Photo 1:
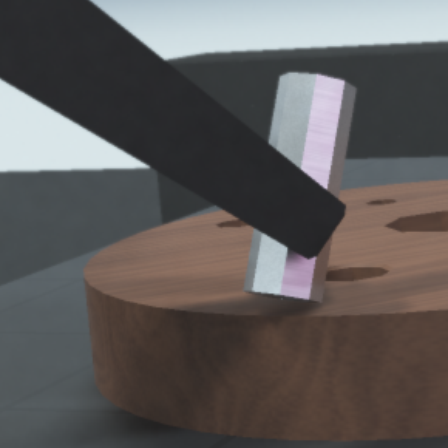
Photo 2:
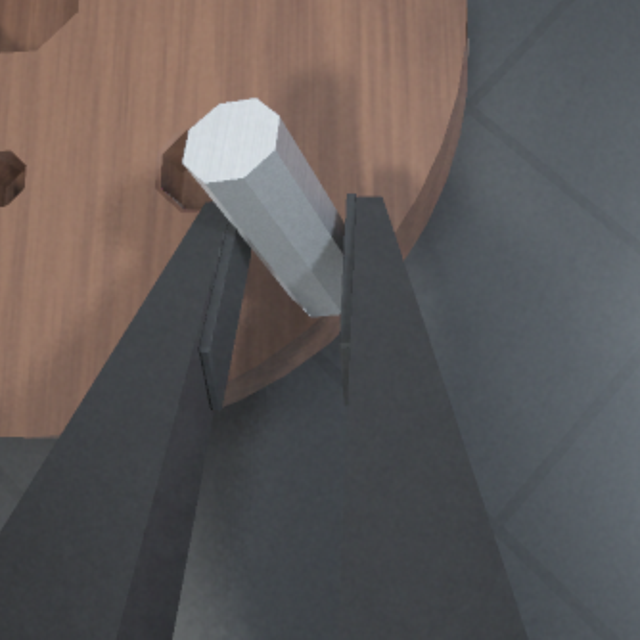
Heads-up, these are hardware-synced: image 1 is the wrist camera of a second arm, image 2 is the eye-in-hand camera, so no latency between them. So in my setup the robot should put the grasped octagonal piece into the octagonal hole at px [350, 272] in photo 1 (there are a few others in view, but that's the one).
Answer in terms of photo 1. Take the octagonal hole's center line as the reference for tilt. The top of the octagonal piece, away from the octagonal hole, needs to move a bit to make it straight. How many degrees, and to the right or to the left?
14° to the left
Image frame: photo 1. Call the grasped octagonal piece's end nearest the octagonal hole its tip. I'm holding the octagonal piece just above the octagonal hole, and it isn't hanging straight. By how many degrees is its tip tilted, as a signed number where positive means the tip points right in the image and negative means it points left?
-14°
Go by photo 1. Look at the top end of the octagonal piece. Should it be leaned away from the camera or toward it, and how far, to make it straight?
Toward the camera, 16 degrees
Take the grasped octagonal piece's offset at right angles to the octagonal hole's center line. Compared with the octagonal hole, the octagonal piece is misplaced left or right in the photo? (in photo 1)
Left
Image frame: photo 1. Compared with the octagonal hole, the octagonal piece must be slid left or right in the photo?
Right
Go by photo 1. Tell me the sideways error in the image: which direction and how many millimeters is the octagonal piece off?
Left, 13.6 mm
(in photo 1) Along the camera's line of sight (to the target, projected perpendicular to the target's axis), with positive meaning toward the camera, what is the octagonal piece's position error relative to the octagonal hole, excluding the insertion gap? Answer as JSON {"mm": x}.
{"mm": 30.3}
